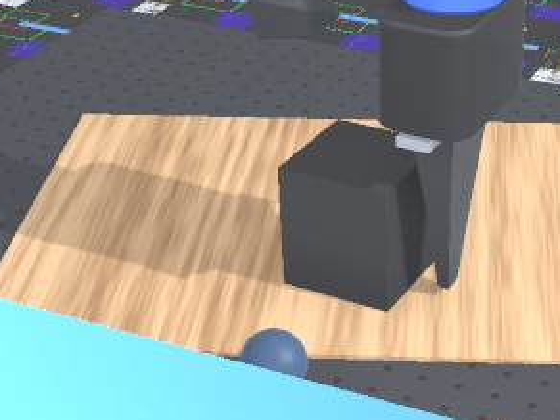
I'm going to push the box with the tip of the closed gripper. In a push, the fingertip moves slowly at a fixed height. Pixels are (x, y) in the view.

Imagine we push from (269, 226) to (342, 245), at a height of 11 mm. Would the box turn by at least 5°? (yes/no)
no
